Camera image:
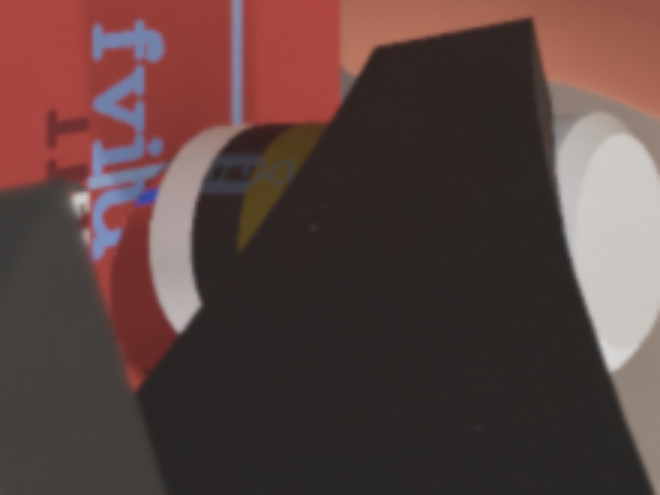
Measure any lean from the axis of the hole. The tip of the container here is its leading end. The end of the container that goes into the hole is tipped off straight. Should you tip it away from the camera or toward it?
away

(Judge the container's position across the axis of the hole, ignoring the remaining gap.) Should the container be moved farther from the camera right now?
Yes

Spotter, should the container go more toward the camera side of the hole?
No

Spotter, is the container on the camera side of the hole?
Yes

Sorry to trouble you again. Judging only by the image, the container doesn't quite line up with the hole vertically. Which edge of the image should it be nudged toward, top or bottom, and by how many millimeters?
Bottom, 3.2 mm

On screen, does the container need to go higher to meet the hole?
No

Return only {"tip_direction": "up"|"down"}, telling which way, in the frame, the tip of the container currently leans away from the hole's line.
{"tip_direction": "down"}

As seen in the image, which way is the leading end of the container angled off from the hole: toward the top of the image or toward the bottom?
bottom

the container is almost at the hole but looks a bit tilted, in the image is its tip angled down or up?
its tip is angled down.
